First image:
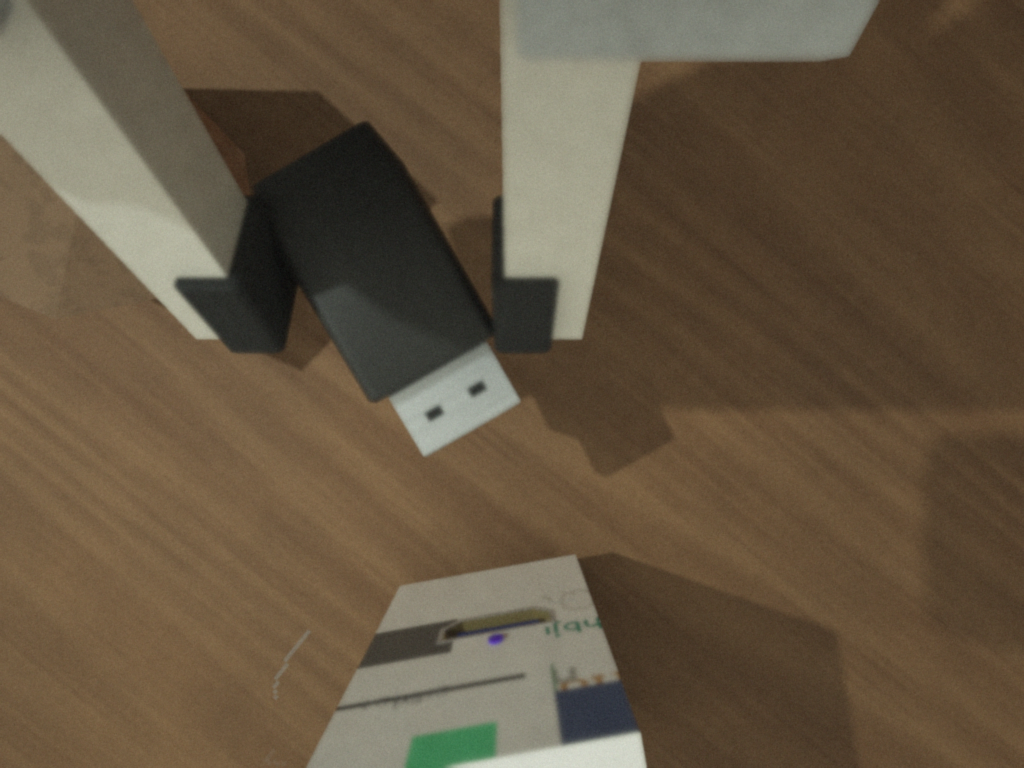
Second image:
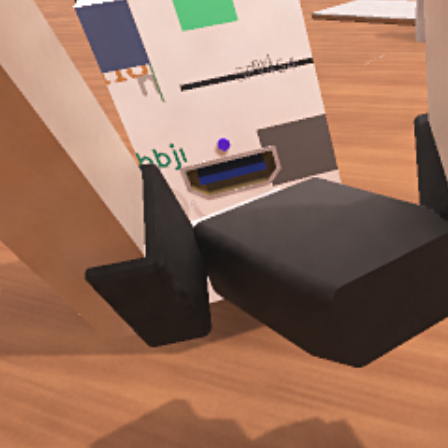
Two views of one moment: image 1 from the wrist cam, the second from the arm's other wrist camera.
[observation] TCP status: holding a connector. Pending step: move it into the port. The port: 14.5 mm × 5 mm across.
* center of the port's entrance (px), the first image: (497, 622)
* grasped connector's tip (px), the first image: (473, 427)
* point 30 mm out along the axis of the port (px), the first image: (457, 405)
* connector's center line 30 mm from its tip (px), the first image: (352, 221)
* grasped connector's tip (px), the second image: (238, 221)
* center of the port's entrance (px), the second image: (233, 174)
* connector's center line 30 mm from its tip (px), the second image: (363, 275)
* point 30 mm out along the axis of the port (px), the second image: (261, 246)
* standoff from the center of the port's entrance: 26.9 mm
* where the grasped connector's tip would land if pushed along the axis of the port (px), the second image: (217, 160)
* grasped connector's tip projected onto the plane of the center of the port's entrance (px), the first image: (510, 629)
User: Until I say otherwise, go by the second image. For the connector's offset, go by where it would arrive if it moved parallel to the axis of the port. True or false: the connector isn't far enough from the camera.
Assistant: True
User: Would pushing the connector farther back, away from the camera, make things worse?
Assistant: No
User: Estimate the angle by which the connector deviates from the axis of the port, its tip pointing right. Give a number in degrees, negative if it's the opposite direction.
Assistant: -20
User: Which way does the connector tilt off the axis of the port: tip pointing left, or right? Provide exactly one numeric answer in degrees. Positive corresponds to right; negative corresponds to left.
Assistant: -20
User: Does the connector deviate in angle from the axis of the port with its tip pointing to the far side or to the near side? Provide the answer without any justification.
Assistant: far side
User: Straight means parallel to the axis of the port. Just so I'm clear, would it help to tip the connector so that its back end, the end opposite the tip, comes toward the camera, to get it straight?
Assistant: No
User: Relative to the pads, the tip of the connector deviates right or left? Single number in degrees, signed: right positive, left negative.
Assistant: -30
